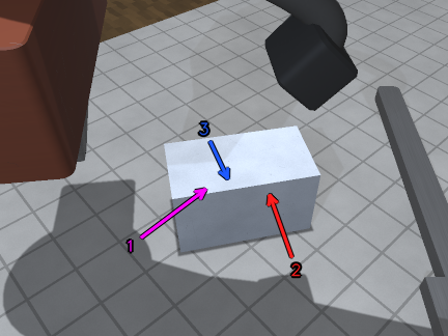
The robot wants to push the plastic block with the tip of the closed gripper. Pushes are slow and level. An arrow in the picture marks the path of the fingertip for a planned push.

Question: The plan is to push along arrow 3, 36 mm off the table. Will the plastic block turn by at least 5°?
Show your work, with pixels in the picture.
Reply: The push goes from [210, 142] to [227, 177].
In the picture, it goes mostly down.
The center of mass is at [240, 187]. Projected to the push's height, it's at [240, 180].
The push's line passes left of the center of mass.
Pushing down, left of the center of mass, turns it counterclockwise.
Answer: Yes
